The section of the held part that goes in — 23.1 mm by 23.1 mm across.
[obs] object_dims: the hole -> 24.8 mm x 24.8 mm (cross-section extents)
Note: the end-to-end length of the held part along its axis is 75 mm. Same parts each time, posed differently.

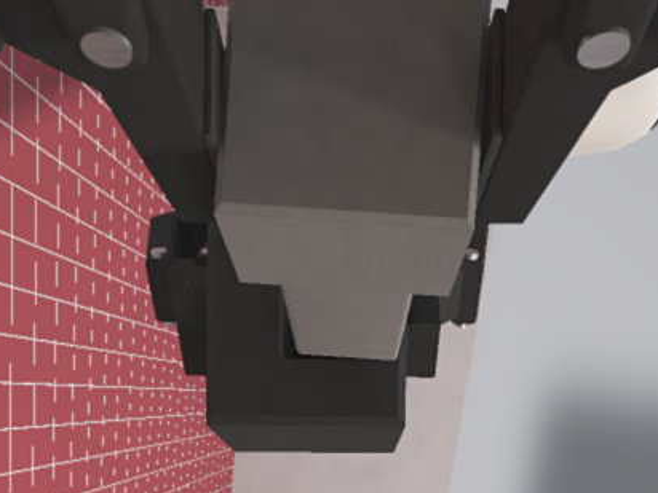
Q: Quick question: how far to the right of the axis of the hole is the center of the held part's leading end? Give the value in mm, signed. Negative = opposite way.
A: 4
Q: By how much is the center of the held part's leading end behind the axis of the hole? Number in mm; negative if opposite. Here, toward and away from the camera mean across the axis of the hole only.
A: -4
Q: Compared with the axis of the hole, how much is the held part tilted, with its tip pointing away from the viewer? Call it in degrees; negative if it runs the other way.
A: 0
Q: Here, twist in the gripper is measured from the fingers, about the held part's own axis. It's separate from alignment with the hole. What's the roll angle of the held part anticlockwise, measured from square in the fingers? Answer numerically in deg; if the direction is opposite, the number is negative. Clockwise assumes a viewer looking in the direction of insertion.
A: -4
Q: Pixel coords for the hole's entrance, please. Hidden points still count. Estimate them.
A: (333, 307)
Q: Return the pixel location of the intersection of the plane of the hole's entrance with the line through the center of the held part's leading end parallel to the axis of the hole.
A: (350, 324)
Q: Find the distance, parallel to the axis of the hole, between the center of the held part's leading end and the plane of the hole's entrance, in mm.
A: 11 mm

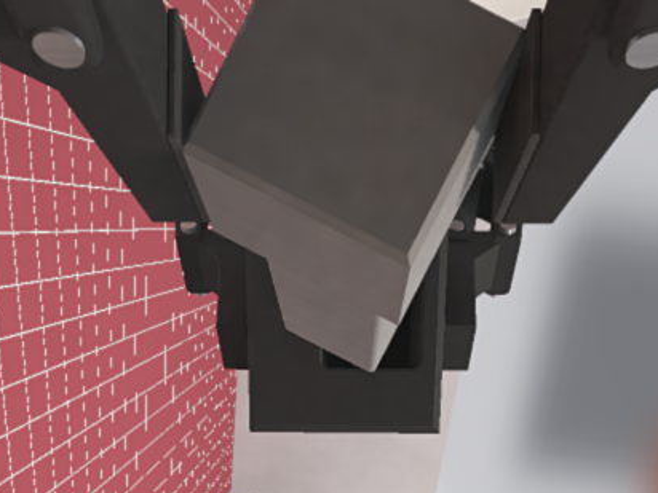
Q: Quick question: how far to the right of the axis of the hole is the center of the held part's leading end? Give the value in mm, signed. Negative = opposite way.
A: -5
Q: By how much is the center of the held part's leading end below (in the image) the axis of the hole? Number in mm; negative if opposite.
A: 0
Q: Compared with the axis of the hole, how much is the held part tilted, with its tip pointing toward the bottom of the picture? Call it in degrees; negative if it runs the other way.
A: 13
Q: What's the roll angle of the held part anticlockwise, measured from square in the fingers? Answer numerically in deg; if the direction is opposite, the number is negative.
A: -27
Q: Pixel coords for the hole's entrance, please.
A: (371, 316)
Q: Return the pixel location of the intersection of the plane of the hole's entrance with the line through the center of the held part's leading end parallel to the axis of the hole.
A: (351, 314)
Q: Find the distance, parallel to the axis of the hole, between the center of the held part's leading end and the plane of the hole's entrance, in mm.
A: Hard to tell when looking along the axis: roughly 0 to 19 mm. A side view would help.

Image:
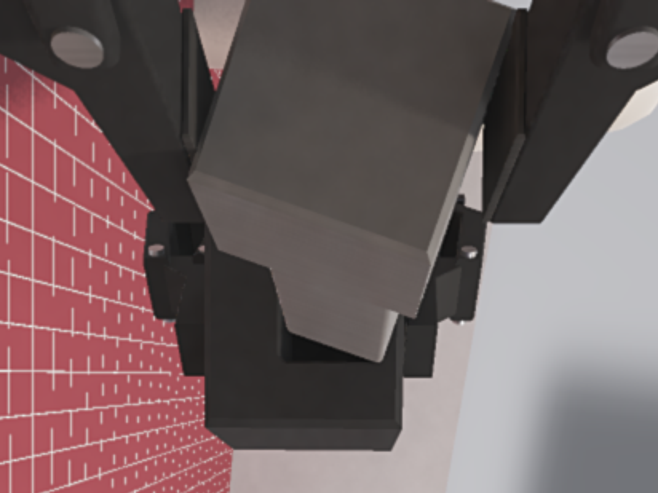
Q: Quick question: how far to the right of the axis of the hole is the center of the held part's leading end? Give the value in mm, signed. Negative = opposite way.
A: 5
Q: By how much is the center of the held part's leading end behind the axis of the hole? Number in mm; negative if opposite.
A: -2
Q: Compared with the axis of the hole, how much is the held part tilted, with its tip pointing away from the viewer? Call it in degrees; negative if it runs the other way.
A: 0
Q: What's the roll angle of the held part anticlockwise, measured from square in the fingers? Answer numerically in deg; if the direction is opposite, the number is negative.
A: -19
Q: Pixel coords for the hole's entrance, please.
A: (330, 309)
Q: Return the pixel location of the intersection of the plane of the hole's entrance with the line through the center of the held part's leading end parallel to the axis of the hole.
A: (349, 316)
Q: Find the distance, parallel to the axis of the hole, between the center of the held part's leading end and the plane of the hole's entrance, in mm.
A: 11 mm

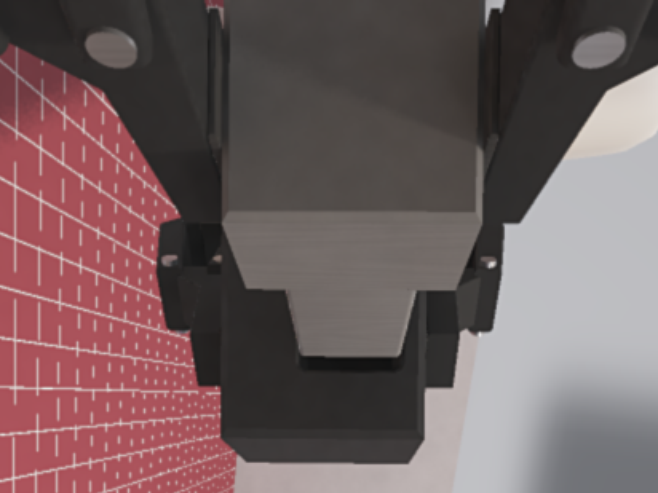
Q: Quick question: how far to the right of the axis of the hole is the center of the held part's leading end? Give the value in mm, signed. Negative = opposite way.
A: 0
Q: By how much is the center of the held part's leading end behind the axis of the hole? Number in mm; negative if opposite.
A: 0
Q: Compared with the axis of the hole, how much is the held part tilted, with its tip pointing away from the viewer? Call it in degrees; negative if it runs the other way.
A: 0
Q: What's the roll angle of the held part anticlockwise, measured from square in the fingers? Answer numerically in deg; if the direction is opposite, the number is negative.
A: 0
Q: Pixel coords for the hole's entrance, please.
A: (350, 317)
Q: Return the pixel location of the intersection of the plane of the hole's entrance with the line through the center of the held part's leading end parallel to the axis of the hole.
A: (350, 317)
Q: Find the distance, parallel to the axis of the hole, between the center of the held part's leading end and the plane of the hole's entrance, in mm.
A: 7 mm
